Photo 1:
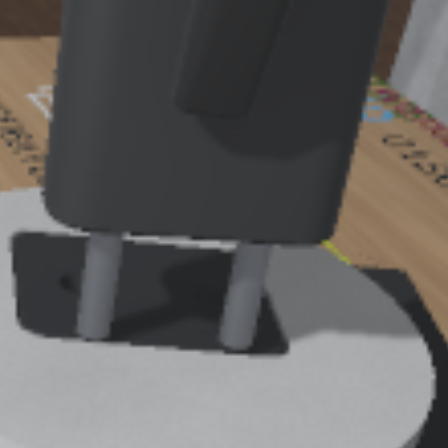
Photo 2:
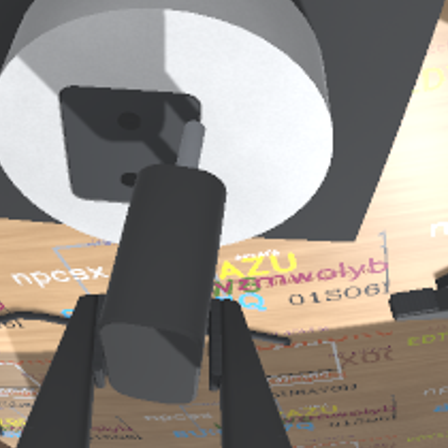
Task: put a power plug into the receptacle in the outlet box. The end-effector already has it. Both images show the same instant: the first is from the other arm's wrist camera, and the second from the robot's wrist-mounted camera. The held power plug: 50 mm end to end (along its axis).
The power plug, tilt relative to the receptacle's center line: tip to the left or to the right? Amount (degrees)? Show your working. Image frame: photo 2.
Tip at [193, 156]
30 mm back along its center line: [169, 274]
If it were straight, that would be at [186, 273]
The difference has a component of 16.5 px to the left
At about 5.29 px/mm, that's 16.5 / 5.29 = 3.1 mm
Its tail end leans asin(3.1 / 30) = 6° that way, so its tip points to the right
So: 6° right
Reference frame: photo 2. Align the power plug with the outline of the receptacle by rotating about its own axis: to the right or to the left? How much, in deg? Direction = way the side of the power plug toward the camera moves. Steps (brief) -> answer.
Across its tip, its midline runs from [183, 154] to [202, 157]
Matched to the receptacle, that would run from [183, 154] to [202, 157]
So it's rolled about 0°
So: 0°
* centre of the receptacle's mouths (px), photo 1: [144, 289]
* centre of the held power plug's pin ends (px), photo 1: [163, 339]
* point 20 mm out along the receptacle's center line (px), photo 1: [172, 159]
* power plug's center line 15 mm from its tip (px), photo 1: [182, 233]
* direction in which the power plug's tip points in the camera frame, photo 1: [-0.08, 0.87, 0.49]
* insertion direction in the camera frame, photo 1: [-0.11, 0.81, 0.58]
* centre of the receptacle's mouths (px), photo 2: [130, 152]
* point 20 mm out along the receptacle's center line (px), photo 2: [119, 225]
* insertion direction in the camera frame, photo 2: [0.01, -0.71, 0.70]
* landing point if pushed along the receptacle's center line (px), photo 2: [193, 154]
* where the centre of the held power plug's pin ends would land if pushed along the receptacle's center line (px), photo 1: [162, 343]
